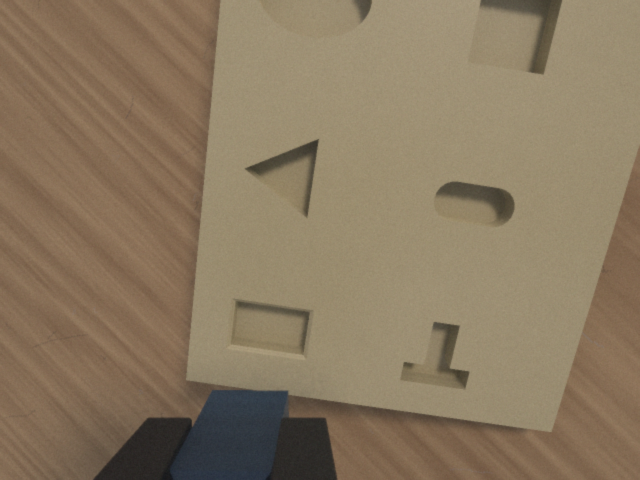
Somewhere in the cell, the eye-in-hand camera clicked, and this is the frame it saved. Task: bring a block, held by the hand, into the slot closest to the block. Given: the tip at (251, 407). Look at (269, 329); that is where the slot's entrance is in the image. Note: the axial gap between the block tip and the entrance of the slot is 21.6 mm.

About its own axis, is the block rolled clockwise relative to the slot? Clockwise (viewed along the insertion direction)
no

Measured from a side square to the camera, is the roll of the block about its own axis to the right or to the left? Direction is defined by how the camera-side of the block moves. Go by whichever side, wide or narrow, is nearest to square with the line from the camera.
left

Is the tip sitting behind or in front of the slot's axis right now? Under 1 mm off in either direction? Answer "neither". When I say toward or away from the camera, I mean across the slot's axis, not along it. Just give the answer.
behind

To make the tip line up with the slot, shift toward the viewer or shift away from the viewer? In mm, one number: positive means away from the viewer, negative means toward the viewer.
-7

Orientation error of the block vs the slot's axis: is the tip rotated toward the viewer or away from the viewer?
away

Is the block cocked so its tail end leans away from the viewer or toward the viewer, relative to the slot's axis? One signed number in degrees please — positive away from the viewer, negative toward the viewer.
-1.9
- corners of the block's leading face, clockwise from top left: (218, 391), (284, 392), (284, 422), (219, 421)
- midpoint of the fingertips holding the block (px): (237, 445)
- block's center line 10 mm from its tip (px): (241, 437)
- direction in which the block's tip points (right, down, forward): [0.02, -0.19, 0.98]
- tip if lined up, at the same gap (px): (254, 375)
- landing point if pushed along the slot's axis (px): (267, 355)
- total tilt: 2.4°
